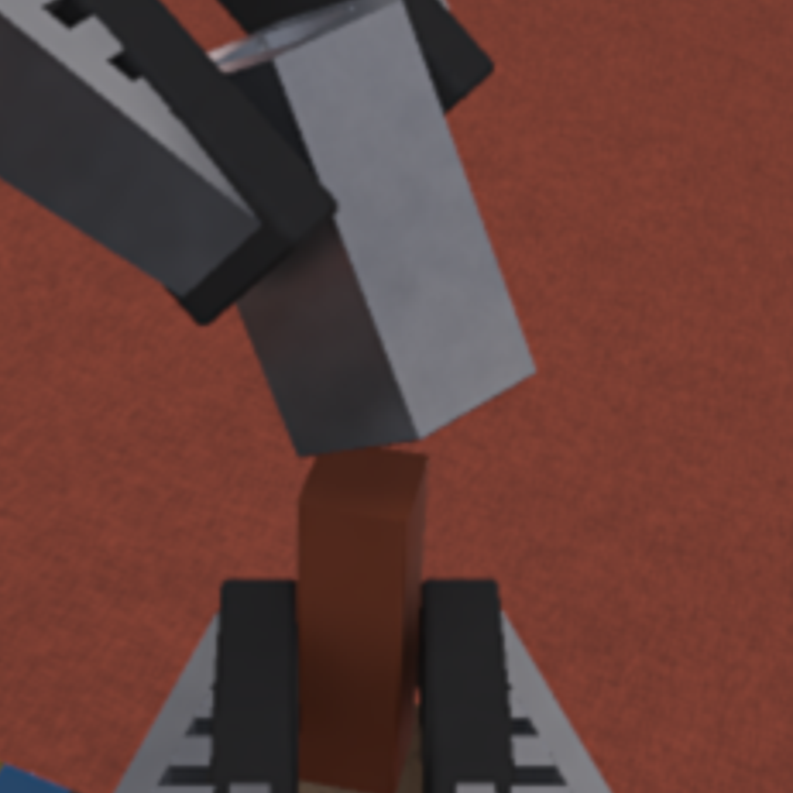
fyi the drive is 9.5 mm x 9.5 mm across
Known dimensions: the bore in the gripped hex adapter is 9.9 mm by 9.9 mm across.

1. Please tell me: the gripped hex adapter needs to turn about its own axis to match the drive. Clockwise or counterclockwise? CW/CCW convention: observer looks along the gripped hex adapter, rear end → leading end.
counterclockwise

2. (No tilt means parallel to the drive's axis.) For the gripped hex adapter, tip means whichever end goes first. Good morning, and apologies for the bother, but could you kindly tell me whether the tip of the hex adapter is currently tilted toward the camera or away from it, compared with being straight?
Toward

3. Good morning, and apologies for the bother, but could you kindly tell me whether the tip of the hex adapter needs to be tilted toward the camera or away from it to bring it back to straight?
Away

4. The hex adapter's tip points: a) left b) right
b

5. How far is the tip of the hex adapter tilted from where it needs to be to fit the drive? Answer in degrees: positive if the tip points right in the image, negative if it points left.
+22°

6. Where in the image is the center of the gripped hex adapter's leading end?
[413, 395]

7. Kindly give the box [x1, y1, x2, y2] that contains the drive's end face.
[295, 438, 430, 522]

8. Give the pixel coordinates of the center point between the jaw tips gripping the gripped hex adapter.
[359, 191]

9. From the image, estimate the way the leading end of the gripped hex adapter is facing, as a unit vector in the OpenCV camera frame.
[0.35, 0.90, 0.26]

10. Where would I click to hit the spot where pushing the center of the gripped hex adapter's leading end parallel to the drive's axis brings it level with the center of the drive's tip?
[409, 479]
